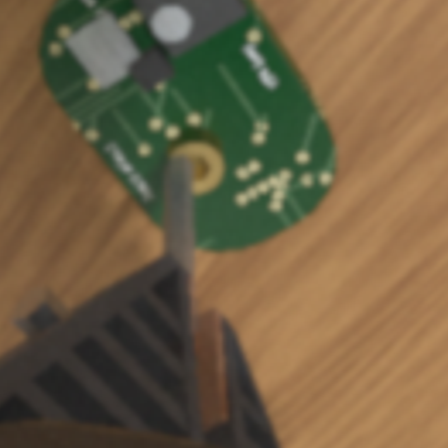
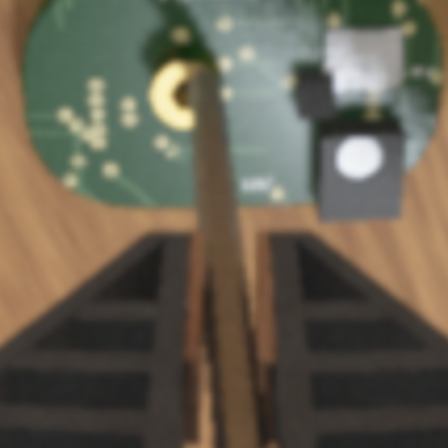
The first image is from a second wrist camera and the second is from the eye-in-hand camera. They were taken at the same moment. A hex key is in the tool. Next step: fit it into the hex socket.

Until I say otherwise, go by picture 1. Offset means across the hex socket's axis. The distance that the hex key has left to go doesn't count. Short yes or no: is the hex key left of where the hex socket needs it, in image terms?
Yes
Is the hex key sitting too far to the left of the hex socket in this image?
Yes
